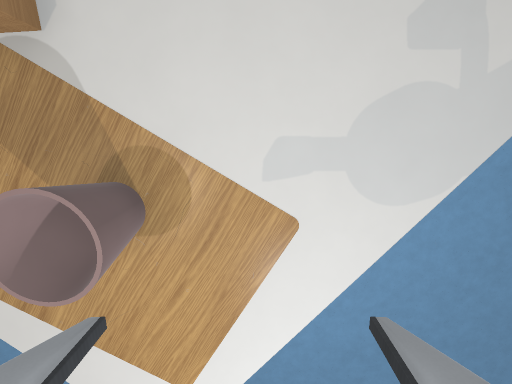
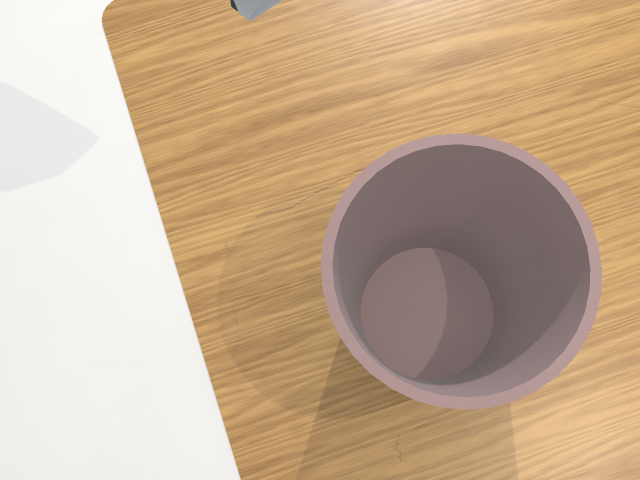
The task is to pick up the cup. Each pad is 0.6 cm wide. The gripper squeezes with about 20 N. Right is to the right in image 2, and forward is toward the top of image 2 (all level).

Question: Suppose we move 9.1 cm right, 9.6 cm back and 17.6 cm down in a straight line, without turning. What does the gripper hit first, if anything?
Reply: The cup
